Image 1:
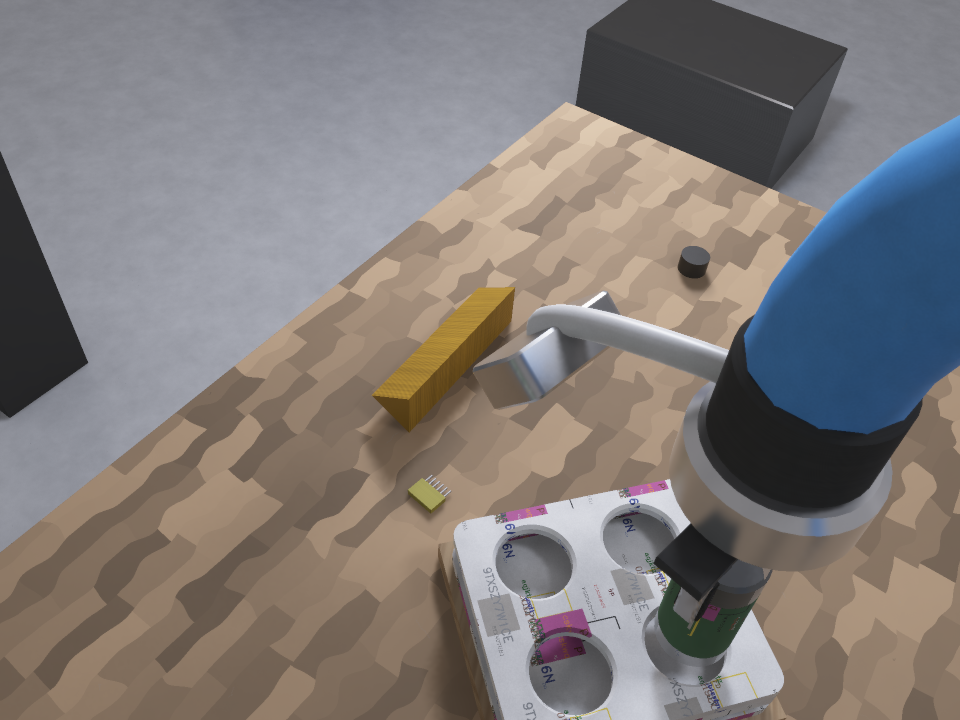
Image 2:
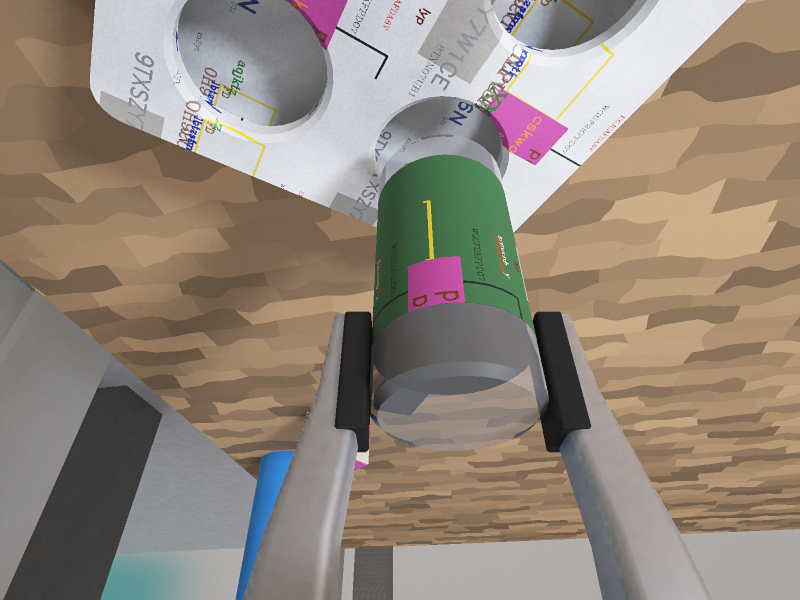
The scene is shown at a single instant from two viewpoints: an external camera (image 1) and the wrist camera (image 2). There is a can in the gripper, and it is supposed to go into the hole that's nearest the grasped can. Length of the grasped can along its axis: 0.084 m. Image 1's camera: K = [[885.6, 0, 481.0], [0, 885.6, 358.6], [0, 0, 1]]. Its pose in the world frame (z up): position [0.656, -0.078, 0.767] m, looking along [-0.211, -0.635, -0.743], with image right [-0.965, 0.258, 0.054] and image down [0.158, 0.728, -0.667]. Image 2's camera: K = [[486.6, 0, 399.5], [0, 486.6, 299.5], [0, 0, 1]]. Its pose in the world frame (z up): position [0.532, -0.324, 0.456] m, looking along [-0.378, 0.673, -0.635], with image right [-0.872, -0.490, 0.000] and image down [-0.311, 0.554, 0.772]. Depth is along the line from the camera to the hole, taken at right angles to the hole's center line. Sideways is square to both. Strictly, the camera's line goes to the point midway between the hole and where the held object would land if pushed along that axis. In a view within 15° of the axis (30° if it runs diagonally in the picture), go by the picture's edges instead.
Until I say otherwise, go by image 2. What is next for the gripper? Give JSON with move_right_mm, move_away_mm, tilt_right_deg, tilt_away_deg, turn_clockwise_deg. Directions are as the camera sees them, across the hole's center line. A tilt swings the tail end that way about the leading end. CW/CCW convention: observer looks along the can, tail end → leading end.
{"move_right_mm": 0.3, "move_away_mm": 0.5, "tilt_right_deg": 0, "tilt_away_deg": 0, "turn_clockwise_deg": 0}
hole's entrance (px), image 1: (686, 642)
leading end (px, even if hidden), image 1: (690, 632)
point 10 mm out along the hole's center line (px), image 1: (690, 634)
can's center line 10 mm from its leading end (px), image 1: (695, 623)
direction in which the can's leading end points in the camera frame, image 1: [-0.05, 0.67, 0.74]
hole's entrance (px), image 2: (438, 163)
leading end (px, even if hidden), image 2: (439, 185)
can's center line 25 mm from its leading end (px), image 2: (443, 236)
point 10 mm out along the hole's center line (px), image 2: (439, 181)
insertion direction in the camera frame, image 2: [0.00, -0.77, 0.64]
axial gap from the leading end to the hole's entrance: 13 mm
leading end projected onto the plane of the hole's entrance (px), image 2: (437, 162)
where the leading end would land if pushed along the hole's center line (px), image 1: (685, 642)
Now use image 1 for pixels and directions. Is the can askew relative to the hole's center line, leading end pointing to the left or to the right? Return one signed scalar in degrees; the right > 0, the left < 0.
0
